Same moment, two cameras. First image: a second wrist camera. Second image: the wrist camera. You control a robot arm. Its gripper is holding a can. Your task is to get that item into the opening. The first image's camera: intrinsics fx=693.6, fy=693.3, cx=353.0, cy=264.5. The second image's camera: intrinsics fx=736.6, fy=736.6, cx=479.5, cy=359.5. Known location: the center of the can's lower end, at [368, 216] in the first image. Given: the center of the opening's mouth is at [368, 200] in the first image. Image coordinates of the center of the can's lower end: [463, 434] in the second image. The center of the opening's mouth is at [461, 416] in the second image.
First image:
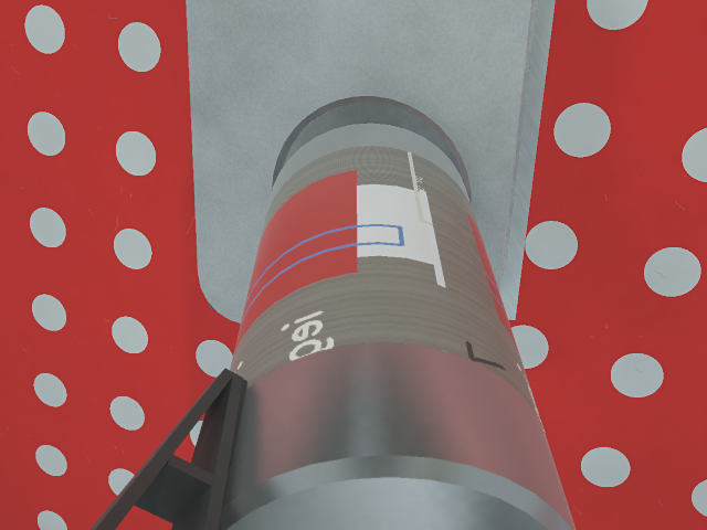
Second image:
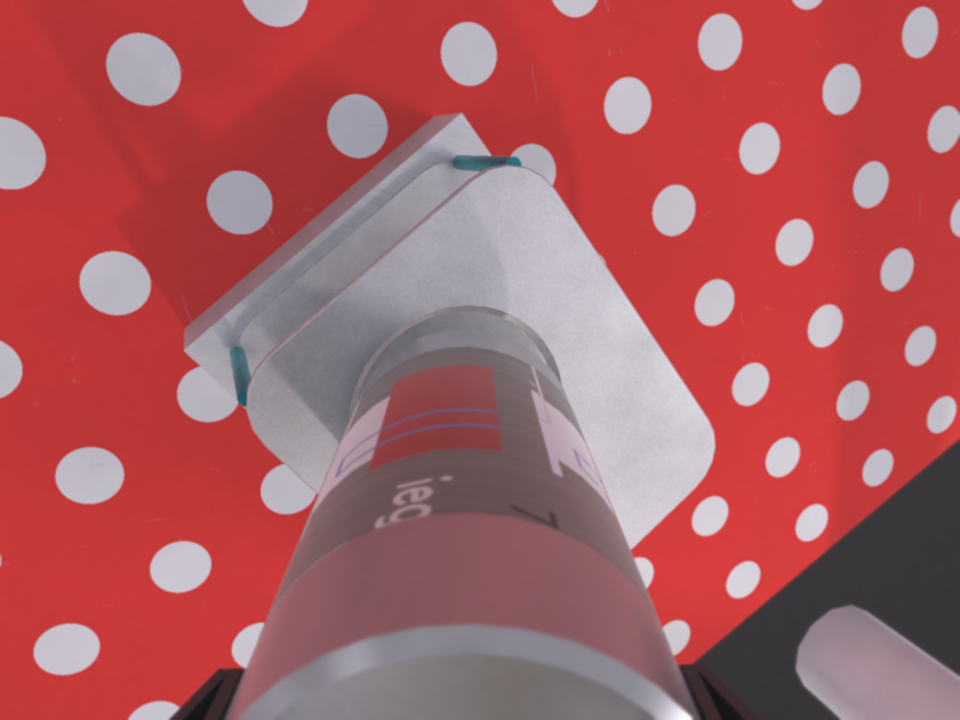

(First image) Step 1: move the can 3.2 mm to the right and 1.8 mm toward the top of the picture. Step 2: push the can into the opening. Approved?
Not yet. That move goes the wrong way. Swing the can's rear end 15 degrees to the left and 12 degrees toward the top of the picture, pivoting on its leading end. Move the can 3.2 mm to the left and 1.8 mm toward the top of the picture. Then slide it straight in.
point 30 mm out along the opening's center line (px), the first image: [343, 224]
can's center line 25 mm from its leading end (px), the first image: [370, 256]
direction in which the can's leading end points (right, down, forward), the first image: [0.00, -0.52, 0.85]
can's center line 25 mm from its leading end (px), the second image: [463, 472]
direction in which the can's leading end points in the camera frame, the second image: [-0.02, -0.28, 0.96]
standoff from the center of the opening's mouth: 12.3 mm
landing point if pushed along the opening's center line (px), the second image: [450, 420]
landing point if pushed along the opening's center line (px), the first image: [377, 206]
